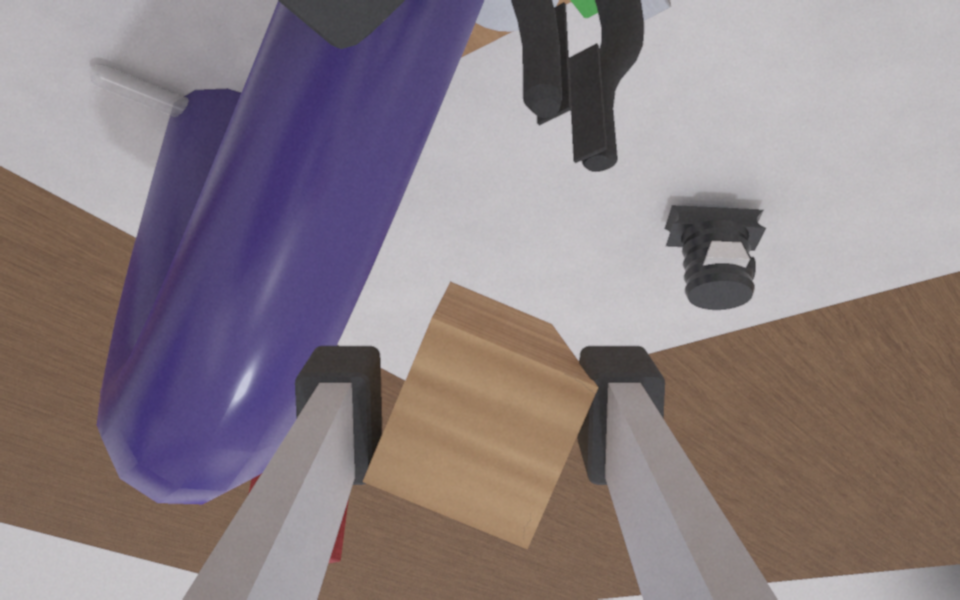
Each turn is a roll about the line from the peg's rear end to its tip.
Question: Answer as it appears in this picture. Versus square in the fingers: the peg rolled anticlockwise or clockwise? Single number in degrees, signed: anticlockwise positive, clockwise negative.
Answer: -23

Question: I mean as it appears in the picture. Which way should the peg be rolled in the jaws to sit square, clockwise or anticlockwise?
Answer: anticlockwise

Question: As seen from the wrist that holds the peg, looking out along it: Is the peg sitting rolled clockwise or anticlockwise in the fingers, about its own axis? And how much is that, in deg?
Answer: clockwise, 23°

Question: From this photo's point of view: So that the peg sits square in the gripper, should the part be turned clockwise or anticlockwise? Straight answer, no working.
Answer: anticlockwise
